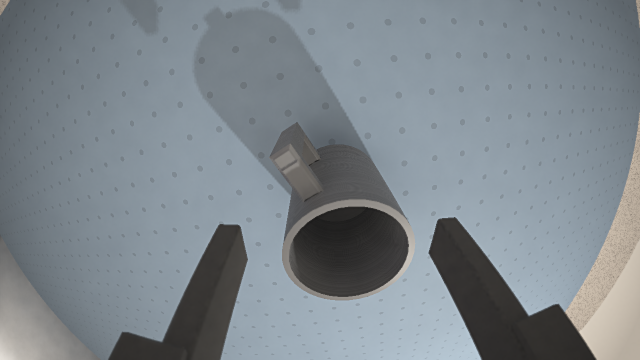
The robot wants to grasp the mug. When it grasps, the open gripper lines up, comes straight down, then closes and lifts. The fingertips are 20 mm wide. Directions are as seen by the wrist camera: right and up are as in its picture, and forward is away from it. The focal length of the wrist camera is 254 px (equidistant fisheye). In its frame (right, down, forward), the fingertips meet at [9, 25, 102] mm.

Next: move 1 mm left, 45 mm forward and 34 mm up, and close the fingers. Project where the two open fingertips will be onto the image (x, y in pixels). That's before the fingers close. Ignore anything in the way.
[264, 165] and [399, 162]

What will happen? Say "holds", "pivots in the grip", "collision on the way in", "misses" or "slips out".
holds

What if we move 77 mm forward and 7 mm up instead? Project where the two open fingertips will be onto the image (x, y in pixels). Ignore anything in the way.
[276, 206] and [386, 204]
